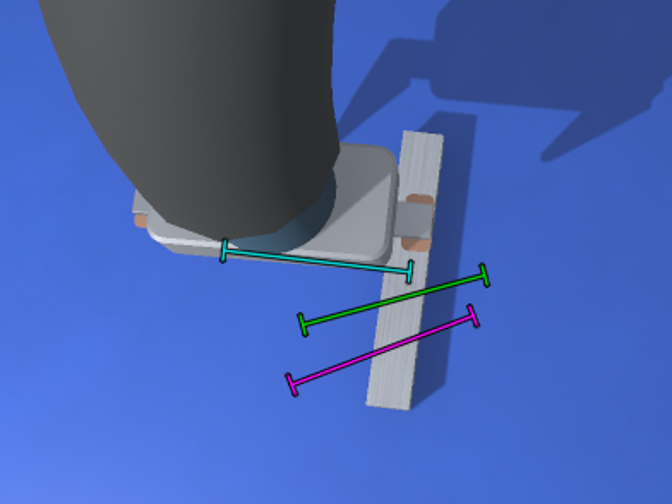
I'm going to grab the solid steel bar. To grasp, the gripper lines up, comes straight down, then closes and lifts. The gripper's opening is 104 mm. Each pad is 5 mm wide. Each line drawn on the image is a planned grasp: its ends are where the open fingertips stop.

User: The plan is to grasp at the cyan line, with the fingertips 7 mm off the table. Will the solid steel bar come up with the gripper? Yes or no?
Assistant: No
